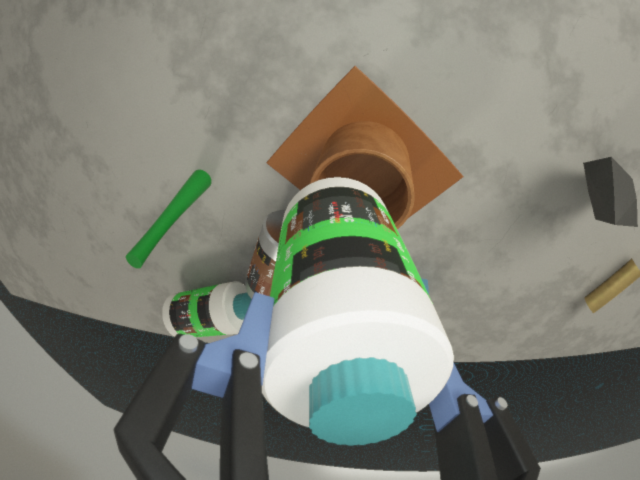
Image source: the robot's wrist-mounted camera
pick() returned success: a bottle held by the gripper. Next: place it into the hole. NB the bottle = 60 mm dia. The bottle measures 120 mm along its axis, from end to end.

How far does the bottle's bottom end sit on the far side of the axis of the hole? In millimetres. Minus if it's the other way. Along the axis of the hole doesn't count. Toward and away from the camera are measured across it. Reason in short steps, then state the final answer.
Leading end at (335, 227), hole at (361, 198)
Gap along the axis ≈ 38.5 mm
Pushed straight in, it lands at (343, 192)
Its miss has a component of 2.9 px nearer to the camera
Scale that way ≈ 1.29 px/mm
Offset = 2.9 / 1.29 = 2.2 mm
Answer: -2.2

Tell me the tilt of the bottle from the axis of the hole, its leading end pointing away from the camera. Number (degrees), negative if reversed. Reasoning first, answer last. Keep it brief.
Leading end at (335, 227)
50 mm back along its center line: (343, 278)
If it were straight, that would be at (321, 292)
The difference has a component of 15.1 px nearer to the camera
At about 1.53 px/mm, that's 15.1 / 1.53 = 9.9 mm
Its rear end leans asin(9.9 / 50) = 11° that way, so its leading end points further from the camera
Answer: 11
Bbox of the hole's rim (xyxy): [314, 155, 408, 235]
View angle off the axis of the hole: 32°
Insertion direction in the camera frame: [0.16, -0.62, 0.77]
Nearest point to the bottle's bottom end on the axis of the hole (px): (356, 233)
